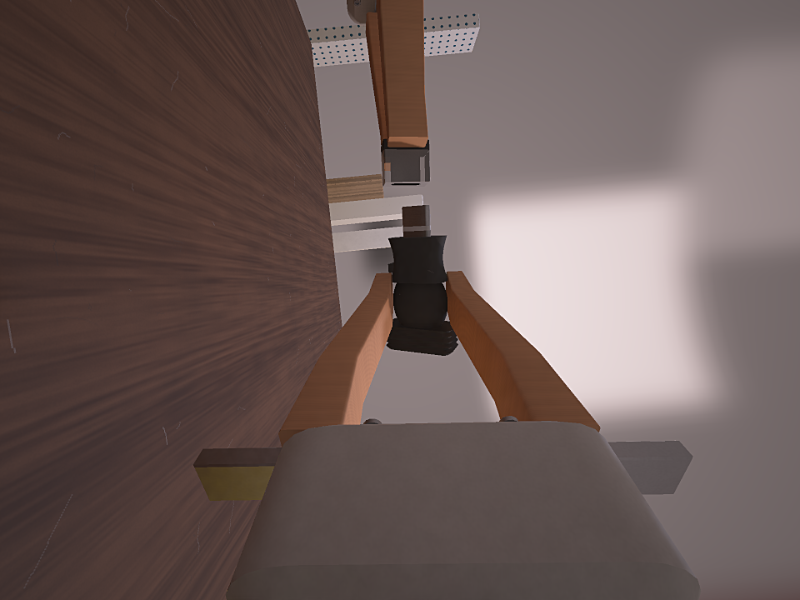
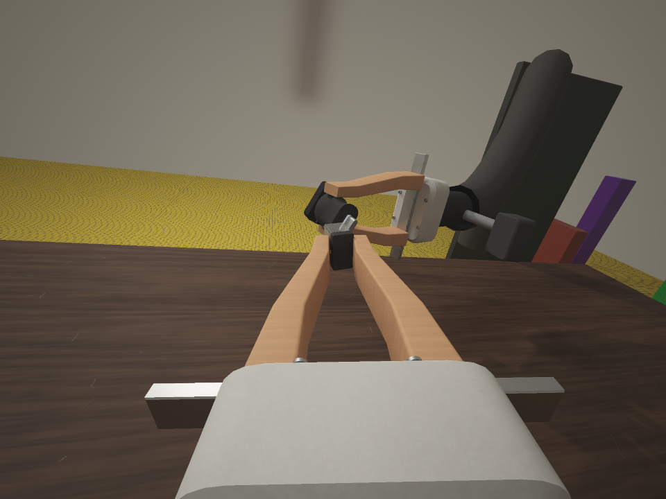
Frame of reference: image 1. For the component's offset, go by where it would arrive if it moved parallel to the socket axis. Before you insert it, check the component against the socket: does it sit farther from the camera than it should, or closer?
Closer
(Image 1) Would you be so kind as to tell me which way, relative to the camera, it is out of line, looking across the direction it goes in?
Toward the camera
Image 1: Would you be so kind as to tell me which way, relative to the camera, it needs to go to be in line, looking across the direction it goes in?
Away from the camera
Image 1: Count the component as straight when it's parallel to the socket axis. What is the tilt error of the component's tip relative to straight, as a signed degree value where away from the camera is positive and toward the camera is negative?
-5°
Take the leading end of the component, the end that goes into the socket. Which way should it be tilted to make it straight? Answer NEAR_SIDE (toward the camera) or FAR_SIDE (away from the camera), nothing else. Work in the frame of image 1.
FAR_SIDE
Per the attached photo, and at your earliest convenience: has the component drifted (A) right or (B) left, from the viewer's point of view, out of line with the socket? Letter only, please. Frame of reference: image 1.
A
